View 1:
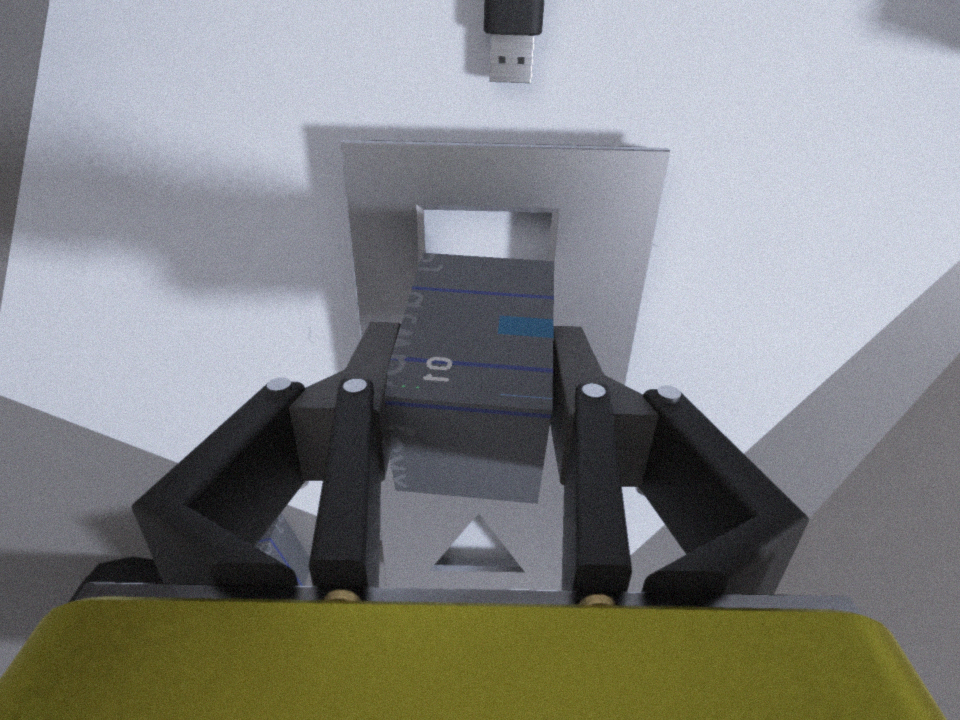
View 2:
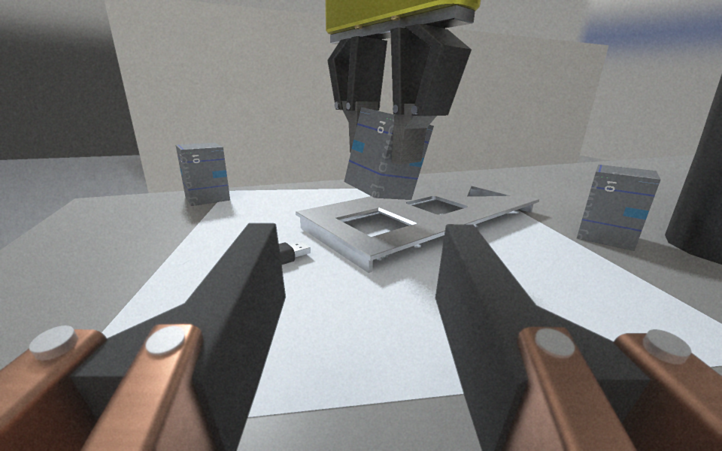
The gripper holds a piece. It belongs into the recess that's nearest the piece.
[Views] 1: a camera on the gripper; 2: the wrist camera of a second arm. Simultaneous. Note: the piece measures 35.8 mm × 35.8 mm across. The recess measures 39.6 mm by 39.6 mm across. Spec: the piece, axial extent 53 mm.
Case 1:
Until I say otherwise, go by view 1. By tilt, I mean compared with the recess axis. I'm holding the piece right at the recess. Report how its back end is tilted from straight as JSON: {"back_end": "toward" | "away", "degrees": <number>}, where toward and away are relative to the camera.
{"back_end": "away", "degrees": 12}
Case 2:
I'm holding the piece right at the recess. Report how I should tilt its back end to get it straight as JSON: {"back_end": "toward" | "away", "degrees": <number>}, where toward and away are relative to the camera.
{"back_end": "toward", "degrees": 12}
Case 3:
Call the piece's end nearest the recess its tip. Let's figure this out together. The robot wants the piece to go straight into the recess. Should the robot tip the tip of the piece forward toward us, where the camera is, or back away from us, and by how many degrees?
Back away from us, 12 degrees.
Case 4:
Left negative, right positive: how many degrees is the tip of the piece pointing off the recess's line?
6°
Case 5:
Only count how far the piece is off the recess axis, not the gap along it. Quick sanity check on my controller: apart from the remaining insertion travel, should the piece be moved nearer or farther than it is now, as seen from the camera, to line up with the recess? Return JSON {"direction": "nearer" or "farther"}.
{"direction": "nearer"}
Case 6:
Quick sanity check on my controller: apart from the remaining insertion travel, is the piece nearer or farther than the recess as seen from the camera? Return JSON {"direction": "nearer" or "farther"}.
{"direction": "farther"}
